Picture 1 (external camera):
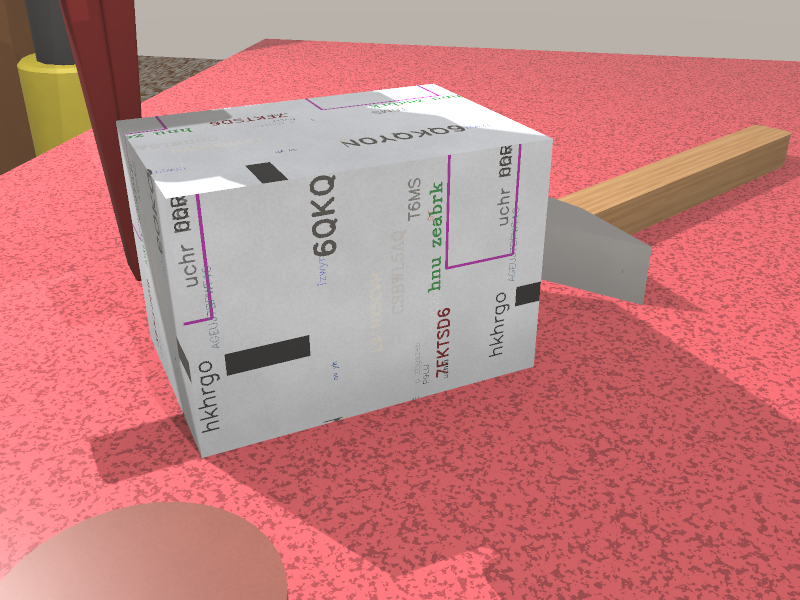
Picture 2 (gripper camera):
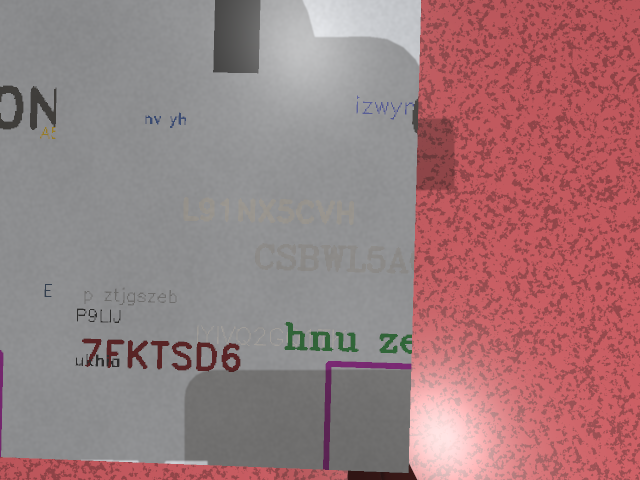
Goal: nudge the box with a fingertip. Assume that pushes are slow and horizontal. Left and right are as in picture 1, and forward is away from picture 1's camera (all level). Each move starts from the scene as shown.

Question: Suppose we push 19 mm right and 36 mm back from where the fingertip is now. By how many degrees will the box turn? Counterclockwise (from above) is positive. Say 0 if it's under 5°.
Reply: 20

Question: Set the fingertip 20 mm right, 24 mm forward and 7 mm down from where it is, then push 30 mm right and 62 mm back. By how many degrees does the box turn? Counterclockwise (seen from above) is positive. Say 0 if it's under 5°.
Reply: 29

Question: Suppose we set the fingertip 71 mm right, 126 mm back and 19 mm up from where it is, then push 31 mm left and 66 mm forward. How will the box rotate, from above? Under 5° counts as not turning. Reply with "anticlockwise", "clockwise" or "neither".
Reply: clockwise

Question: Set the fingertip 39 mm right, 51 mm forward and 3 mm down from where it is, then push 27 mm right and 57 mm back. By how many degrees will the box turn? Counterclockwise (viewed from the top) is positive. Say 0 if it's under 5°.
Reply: 0

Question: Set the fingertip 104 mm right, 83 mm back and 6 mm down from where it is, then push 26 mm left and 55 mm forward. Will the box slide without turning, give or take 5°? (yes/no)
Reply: yes

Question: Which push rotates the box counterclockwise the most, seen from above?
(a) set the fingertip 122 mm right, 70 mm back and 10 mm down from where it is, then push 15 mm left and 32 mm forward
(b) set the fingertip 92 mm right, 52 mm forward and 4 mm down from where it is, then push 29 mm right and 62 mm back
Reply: (a)

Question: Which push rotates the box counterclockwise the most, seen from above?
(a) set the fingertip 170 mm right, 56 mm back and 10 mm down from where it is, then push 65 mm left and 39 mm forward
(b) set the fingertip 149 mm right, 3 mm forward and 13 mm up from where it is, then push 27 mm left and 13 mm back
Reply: (a)

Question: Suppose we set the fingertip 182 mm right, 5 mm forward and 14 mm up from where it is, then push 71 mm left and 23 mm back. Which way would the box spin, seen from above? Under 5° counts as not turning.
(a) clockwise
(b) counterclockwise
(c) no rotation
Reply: c

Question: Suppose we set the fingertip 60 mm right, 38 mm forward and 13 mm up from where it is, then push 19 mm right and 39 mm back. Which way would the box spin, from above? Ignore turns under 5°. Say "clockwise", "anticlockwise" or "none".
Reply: clockwise

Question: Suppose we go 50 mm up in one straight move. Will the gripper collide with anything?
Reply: No.

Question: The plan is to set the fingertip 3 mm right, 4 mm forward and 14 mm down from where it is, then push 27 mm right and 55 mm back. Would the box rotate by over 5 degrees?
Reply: Yes

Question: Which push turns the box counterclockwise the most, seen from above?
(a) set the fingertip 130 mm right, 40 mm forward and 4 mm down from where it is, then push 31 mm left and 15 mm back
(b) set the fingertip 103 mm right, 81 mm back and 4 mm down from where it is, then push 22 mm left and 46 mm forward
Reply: (a)
